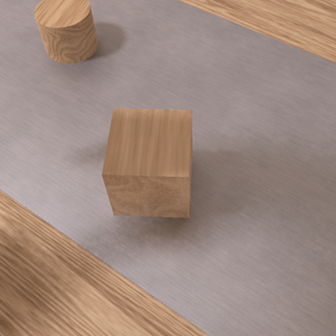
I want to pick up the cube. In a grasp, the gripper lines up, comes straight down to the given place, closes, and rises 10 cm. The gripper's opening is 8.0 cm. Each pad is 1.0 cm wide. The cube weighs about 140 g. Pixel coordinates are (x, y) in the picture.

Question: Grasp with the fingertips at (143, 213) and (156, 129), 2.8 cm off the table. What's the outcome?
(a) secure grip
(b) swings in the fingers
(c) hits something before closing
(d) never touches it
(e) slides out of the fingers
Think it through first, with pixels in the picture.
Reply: Way in: clear.
The fingers overlap it by 3.4 cm from their tips.
Width at the pads: 6.2 cm
Once gripped, the pads press on it head-on.
Weight: about 140 g
Center of mass: (152, 163), 0.1 cm horizontally from the middle of where it's gripped
The pads can hold that.
Answer: a
